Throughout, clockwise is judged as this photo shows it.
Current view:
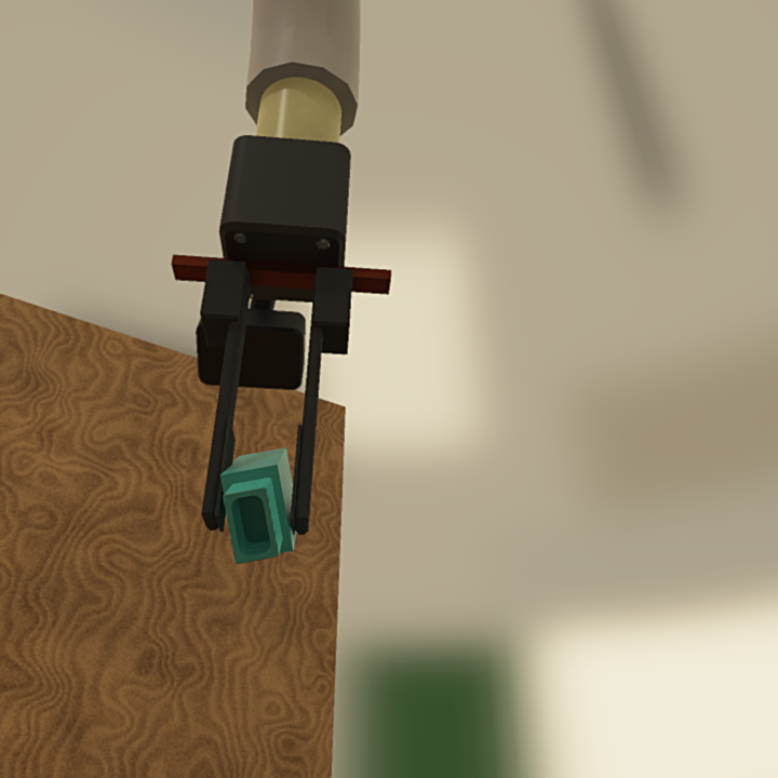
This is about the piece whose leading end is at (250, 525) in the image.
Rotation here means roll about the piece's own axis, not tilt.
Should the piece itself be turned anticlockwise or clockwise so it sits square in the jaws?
clockwise
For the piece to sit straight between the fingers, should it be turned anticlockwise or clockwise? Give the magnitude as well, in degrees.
13.6° clockwise
